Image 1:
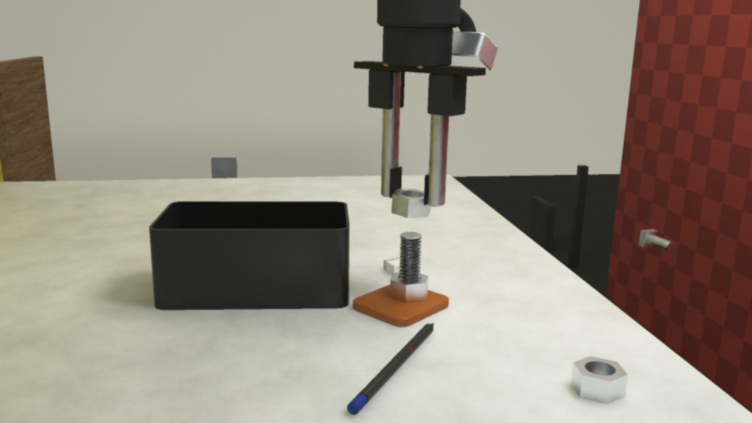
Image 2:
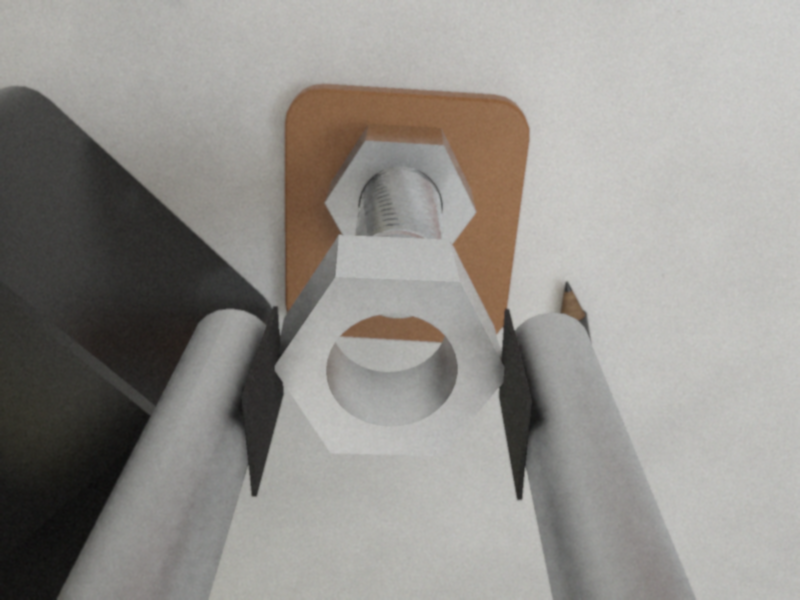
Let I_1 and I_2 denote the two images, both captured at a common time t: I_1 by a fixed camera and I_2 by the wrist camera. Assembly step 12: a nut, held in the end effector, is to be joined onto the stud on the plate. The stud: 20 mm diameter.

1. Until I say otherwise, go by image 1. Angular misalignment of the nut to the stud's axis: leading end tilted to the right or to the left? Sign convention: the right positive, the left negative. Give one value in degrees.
-2

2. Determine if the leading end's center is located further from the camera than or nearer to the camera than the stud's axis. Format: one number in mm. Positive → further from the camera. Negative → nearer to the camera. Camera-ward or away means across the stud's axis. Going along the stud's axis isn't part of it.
1

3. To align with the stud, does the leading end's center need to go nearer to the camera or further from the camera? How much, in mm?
nearer, 1 mm

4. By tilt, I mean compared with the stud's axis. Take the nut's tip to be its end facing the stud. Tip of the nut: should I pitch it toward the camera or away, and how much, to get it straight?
Toward, 2°

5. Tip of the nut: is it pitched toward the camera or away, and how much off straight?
Away, 2°
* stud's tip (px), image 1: [411, 234]
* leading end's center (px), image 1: [411, 212]
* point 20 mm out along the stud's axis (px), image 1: [411, 212]
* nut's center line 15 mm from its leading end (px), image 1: [412, 196]
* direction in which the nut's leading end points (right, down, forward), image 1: [-0.06, 0.95, 0.29]
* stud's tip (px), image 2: [397, 276]
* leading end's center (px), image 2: [389, 321]
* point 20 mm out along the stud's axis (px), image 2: [395, 323]
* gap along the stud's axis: 20 mm
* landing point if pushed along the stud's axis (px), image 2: [391, 274]
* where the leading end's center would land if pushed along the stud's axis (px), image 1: [410, 234]

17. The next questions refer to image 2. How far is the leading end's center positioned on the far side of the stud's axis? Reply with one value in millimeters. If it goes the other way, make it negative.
0
